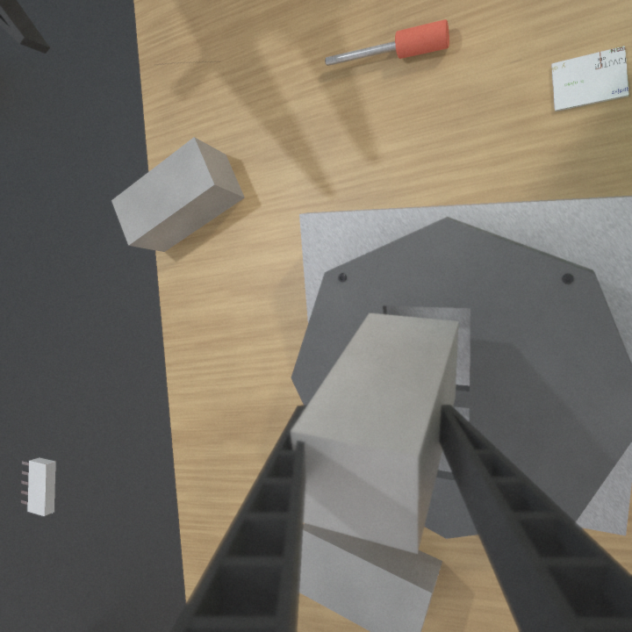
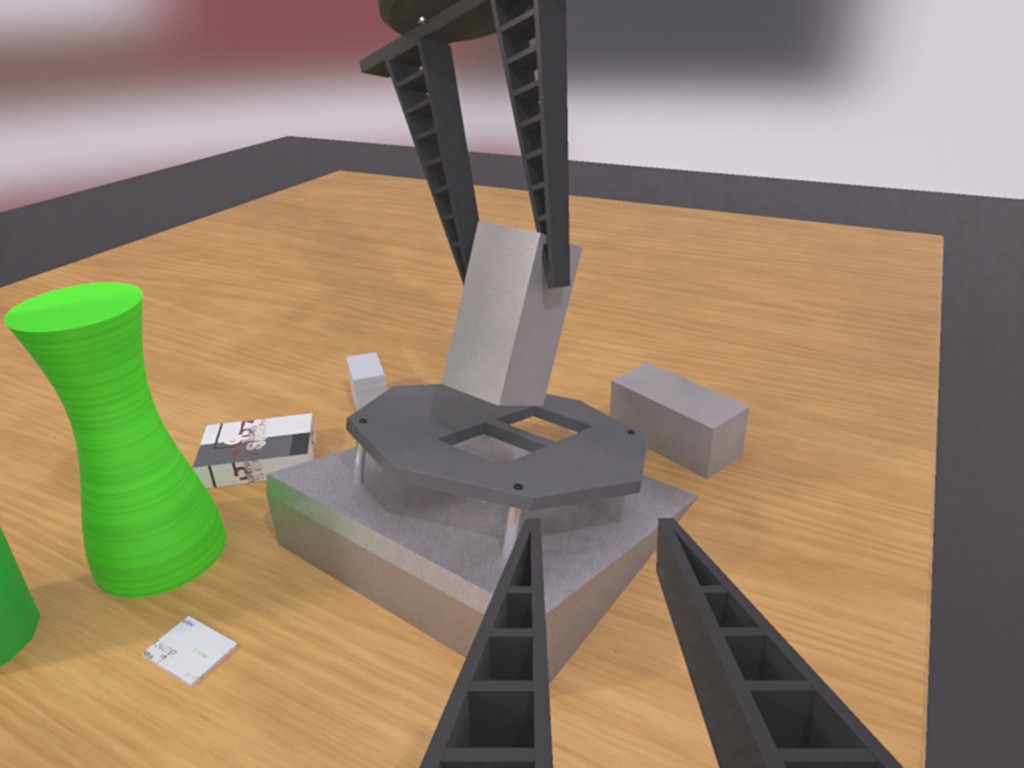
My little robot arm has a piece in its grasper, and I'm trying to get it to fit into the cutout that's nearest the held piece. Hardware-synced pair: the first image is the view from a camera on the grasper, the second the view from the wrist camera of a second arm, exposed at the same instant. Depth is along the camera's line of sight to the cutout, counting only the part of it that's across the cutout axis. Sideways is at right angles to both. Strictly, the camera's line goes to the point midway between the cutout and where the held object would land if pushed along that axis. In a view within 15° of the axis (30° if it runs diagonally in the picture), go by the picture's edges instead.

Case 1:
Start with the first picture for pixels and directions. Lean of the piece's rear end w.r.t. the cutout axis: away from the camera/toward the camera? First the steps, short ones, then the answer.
Tip at (412, 355)
50 mm back along its center line: (378, 435)
If it were straight, that would be at (377, 411)
The difference has a component of 21.2 px away from the camera
At about 2.77 px/mm, that's 21.2 / 2.77 = 7.7 mm
Its rear end leans asin(7.7 / 50) = 9° that way, so its tip points toward the camera
Final answer: Away
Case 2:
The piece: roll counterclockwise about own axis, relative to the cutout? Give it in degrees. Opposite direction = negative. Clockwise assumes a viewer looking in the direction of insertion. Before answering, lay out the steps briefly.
Across its tip, its midline runs from (370, 350) to (456, 361)
Matched to the cutout, that would run from (371, 352) to (456, 358)
So it's rolled about 3° clockwise
Final answer: -3
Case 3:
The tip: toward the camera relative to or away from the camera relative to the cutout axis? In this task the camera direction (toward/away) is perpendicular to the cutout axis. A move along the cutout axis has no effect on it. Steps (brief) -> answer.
The first picture: tip at (412, 355), cutout at (425, 348)
The second picture: tip at (492, 394), cutout at (492, 442)
Let g be the gap along the axis, d the offset away from the first picture's camera, and s the offset to the right in the first picture
s ≈ -3.0 mm
In the first picture it looks 5.2 mm out along the axis: 0.38 g + 0.93 d + 0.02 s = 5.2
In the second picture it looks 21.6 mm out along the axis: 0.93 g + 0.16 d + 0.33 s = 21.6
Solving: g = 25.1 mm, d = -4.6 mm
Final answer: Toward
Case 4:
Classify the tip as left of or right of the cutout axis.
Left
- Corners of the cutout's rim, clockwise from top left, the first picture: (382, 305), (470, 308), (469, 391), (385, 383)
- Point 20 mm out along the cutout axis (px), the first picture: (416, 364)
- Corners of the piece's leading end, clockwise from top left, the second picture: (441, 383), (487, 385), (543, 405), (498, 405)
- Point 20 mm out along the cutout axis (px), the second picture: (497, 402)
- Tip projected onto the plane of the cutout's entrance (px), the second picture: (486, 445)
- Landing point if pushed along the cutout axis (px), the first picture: (424, 336)
